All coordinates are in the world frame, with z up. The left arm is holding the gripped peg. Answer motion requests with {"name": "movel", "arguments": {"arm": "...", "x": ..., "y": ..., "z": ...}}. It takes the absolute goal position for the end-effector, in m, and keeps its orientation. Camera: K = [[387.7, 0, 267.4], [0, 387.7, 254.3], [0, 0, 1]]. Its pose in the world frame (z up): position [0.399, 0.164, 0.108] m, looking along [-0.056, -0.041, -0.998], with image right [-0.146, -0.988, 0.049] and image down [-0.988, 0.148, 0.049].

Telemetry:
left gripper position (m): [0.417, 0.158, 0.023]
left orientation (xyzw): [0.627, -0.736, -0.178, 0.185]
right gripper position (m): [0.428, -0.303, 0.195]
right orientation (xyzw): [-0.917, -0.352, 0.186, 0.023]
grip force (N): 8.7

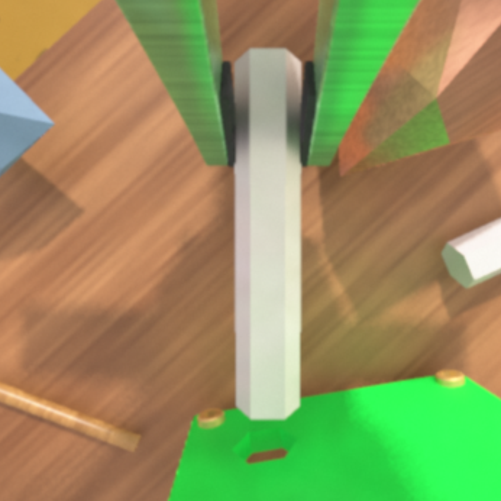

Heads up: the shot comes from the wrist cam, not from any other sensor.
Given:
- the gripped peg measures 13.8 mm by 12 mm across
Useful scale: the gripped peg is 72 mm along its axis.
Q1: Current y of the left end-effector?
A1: 0.158 m
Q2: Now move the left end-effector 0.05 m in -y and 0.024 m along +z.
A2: {"name": "movel", "arguments": {"arm": "left", "x": 0.417, "y": 0.108, "z": 0.047}}
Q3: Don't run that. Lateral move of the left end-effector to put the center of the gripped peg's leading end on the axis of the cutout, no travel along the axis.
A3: {"name": "movel", "arguments": {"arm": "left", "x": 0.417, "y": 0.160, "z": 0.022}}
